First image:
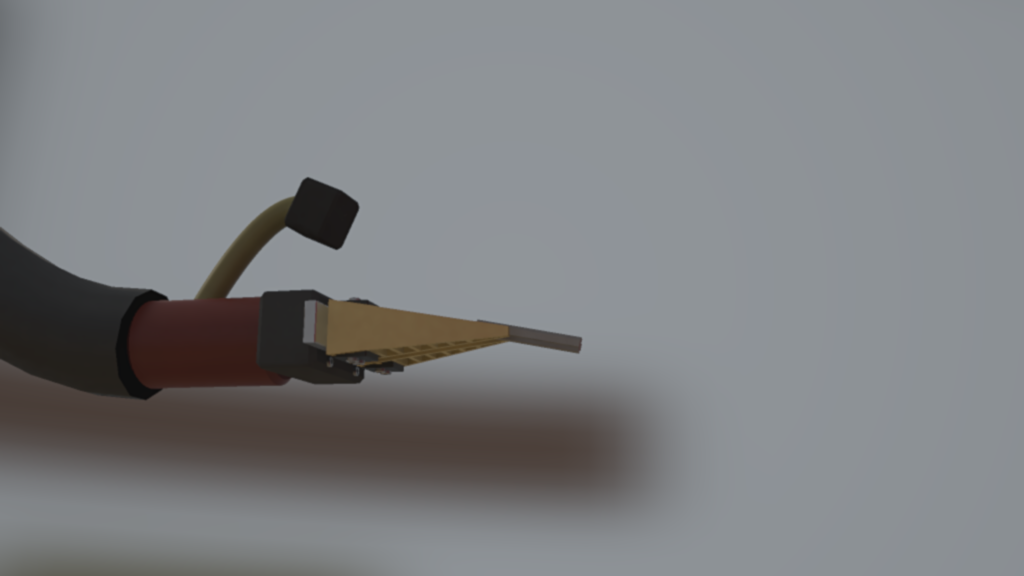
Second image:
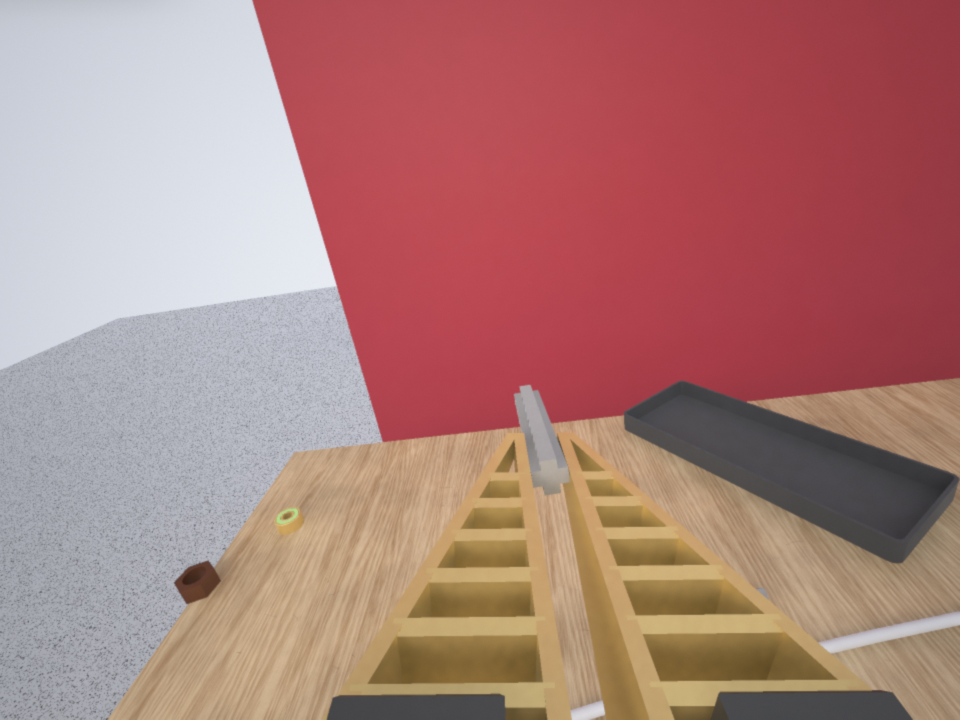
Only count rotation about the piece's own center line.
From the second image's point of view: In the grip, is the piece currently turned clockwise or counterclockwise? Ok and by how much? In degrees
counterclockwise, 8 degrees
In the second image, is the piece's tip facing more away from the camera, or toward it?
away
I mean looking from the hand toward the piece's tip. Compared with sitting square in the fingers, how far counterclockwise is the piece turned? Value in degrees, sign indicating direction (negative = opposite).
8
